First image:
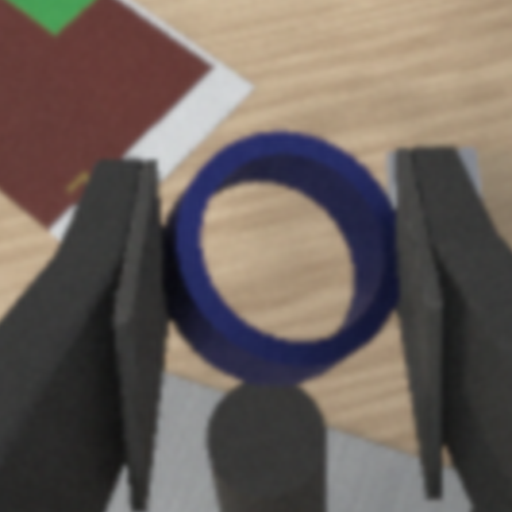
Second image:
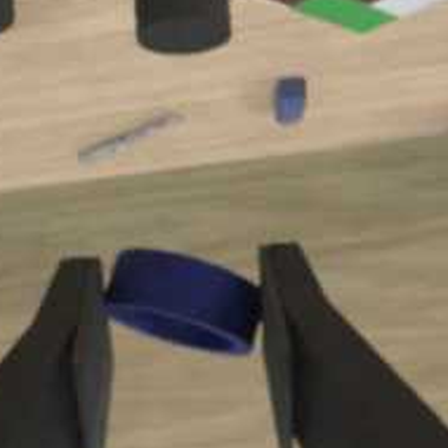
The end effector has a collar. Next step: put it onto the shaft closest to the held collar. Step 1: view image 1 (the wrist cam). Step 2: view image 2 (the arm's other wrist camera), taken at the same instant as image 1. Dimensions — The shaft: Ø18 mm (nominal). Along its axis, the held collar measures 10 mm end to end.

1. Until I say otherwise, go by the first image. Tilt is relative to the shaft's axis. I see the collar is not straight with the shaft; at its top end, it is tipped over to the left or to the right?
It is tipped to the right.
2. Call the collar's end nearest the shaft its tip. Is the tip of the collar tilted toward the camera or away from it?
away
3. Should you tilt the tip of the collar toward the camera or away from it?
toward
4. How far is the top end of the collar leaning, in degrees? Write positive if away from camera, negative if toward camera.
-9°
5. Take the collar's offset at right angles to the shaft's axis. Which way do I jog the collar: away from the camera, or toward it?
toward
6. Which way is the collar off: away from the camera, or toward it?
away
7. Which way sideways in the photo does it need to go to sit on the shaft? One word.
left
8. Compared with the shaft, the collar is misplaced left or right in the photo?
Right
